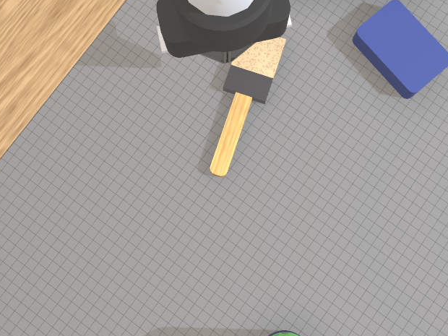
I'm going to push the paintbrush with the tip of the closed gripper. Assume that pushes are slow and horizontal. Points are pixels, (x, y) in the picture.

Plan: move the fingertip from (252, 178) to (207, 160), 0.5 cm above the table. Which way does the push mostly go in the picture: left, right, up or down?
left

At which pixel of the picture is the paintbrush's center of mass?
(245, 90)

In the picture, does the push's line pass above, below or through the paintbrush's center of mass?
Below it

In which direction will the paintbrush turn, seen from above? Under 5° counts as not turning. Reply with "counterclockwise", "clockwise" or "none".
clockwise
